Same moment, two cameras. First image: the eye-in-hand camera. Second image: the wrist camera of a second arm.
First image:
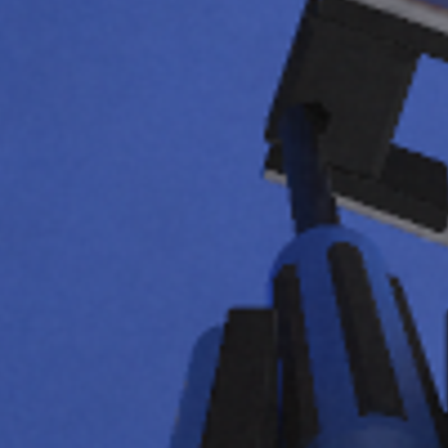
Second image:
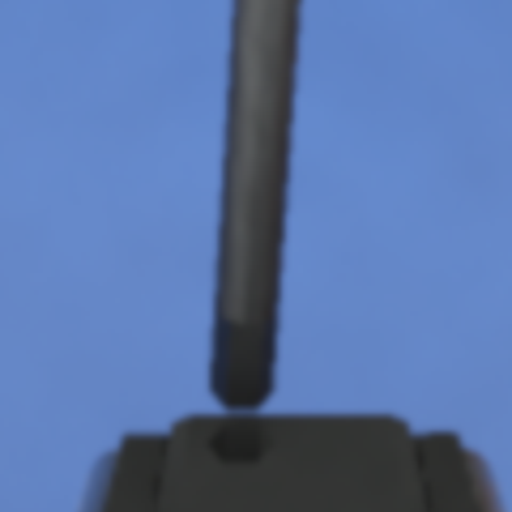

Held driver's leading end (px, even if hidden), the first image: (296, 120)
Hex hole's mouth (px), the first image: (312, 118)
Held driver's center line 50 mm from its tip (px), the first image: (318, 231)
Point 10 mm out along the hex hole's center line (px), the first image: (311, 139)
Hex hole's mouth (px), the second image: (241, 443)
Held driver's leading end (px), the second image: (240, 395)
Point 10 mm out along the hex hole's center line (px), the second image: (239, 346)
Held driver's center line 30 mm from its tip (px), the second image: (259, 116)
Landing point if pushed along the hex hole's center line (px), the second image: (241, 425)
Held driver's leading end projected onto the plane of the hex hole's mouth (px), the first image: (297, 113)

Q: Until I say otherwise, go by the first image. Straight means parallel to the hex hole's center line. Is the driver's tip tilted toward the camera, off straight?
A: No.

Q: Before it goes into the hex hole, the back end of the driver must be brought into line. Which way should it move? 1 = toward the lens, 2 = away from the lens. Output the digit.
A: 2

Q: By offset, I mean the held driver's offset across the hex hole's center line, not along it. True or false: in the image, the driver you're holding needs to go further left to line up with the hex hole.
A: False

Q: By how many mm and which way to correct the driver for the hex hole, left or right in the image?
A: 2.9 mm right

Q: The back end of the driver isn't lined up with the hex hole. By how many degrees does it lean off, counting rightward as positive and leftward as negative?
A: +6°

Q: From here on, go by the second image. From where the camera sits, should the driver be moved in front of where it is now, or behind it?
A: in front

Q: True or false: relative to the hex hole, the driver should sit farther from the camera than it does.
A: False

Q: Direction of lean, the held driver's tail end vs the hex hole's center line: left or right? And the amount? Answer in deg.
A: Right, 4°

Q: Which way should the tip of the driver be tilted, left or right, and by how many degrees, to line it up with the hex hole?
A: Right, 4 degrees

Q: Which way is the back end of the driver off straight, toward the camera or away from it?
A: Toward the camera, by 5°.

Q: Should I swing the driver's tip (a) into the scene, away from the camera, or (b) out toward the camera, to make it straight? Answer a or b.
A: b
